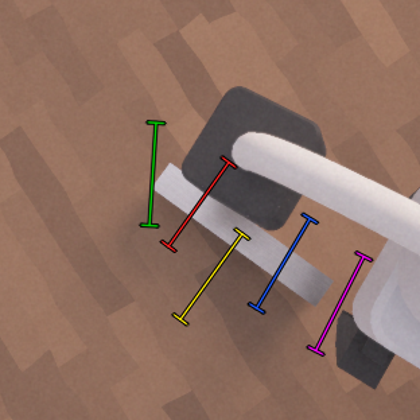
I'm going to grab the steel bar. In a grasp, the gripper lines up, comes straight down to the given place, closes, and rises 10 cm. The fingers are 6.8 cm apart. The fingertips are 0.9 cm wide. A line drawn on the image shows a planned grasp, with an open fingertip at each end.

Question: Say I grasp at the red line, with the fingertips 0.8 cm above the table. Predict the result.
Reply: It's held firmly, and lifts cleanly.
